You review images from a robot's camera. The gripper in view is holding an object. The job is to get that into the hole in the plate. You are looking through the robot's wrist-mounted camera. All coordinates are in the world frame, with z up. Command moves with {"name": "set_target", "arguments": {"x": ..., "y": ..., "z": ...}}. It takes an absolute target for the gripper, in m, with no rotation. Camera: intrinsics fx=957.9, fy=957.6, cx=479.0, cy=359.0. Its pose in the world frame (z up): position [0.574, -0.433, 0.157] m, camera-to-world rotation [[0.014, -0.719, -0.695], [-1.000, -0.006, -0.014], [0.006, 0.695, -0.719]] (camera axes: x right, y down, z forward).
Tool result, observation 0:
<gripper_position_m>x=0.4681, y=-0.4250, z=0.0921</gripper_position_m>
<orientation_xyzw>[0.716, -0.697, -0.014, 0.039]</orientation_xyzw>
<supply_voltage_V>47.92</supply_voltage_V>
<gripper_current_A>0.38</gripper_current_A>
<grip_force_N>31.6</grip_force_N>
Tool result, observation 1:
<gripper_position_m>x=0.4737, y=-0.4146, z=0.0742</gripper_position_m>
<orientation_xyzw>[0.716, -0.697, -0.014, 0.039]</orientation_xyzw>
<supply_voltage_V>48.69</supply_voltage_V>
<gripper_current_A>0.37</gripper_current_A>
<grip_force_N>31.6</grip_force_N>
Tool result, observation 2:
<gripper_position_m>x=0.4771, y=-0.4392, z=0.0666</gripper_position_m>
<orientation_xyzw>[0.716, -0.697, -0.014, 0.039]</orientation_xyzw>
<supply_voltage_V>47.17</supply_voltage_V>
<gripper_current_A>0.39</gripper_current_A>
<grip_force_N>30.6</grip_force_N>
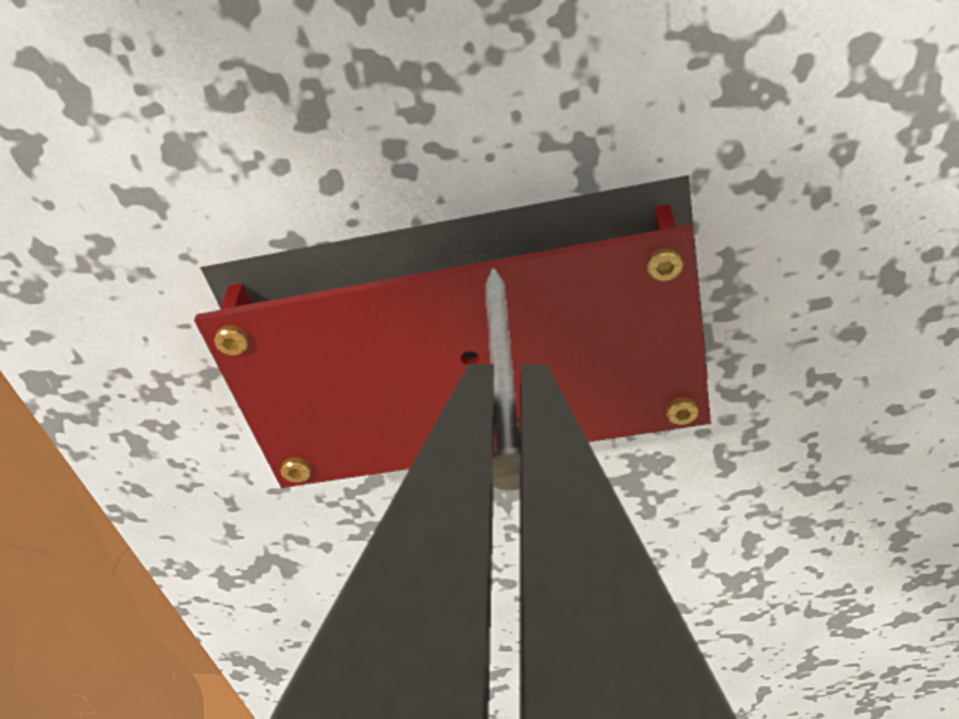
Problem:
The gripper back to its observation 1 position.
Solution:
{"name": "set_target", "arguments": {"x": 0.4737, "y": -0.4146, "z": 0.0742}}

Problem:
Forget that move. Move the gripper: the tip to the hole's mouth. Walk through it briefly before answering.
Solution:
Now at x=0.4771, y=-0.4392, z=0.0666
Move by x=-0.0297, y=0.0037, z=-0.0100
x: 0.4771 - 0.0297 = 0.4474
y: -0.4392 + 0.0037 = -0.4355
z: 0.0666 - 0.0100 = 0.0566
So: {"name": "set_target", "arguments": {"x": 0.4474, "y": -0.4355, "z": 0.0566}}
